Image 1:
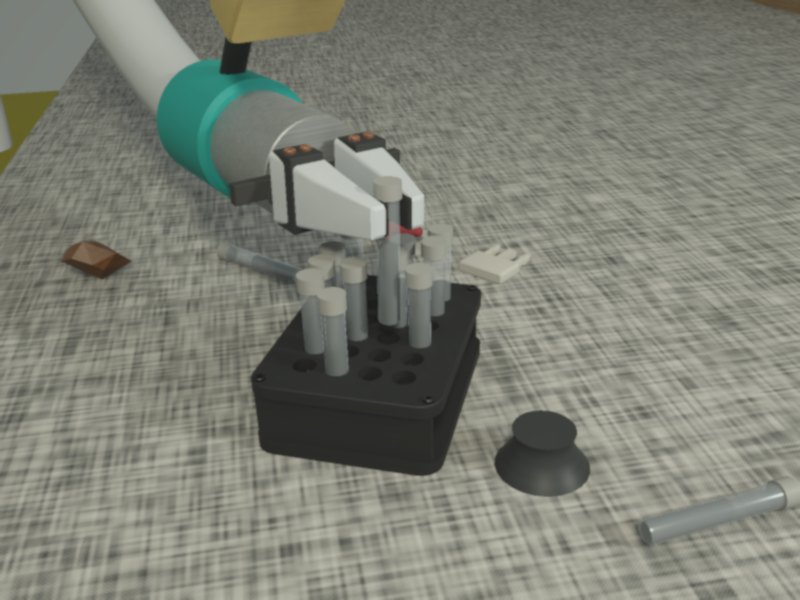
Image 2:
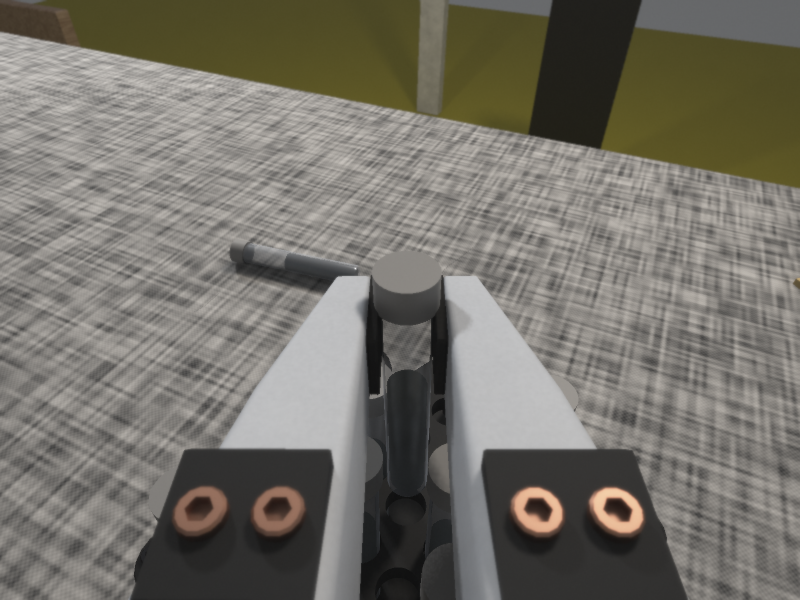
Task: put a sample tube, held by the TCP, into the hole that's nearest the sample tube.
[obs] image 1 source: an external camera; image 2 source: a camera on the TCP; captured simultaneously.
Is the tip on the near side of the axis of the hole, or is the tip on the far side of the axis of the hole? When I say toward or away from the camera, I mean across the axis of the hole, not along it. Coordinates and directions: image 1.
near side

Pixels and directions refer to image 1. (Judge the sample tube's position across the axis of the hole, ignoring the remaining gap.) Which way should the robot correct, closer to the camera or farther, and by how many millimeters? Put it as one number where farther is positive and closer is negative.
+1 mm

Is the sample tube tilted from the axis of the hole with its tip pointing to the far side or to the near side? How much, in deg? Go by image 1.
0°
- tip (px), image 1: (389, 320)
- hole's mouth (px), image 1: (388, 338)
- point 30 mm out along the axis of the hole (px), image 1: (386, 281)
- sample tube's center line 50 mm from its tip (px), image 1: (388, 220)
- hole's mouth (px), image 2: (405, 505)
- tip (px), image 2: (407, 480)
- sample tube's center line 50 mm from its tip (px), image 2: (406, 343)
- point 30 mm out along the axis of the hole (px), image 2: (408, 440)
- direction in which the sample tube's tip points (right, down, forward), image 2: [0.01, 0.76, 0.65]
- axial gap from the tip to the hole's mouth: 10 mm
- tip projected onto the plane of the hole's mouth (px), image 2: (406, 500)
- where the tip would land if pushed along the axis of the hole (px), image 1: (389, 339)
